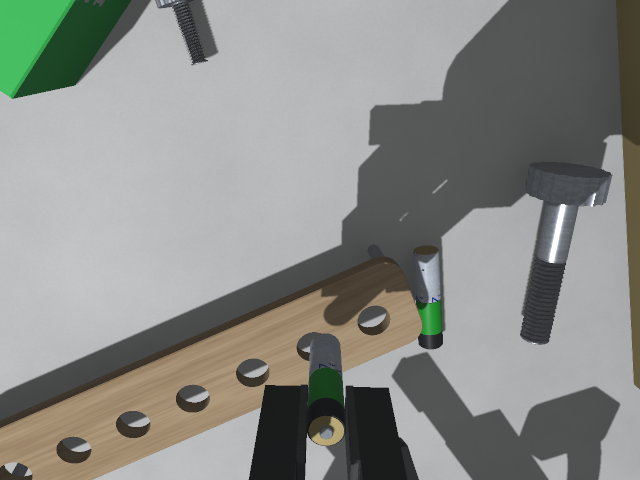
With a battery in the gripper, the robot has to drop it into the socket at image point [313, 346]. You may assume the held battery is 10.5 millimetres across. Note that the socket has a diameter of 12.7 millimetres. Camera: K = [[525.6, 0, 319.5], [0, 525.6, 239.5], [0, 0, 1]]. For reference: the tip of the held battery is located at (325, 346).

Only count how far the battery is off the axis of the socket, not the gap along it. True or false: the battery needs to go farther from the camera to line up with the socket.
True
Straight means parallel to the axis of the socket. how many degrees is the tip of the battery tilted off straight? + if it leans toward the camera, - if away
-3°
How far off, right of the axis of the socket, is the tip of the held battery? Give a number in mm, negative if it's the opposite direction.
+4.3
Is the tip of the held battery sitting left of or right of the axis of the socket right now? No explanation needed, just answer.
Right
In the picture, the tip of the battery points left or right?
right
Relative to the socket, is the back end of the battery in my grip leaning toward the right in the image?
No
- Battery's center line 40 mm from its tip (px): (326, 421)
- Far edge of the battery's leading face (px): (328, 358)
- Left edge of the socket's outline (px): (296, 350)
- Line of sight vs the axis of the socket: 32°
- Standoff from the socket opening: 14.6 mm
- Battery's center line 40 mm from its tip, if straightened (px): (345, 423)
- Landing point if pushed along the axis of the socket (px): (319, 325)
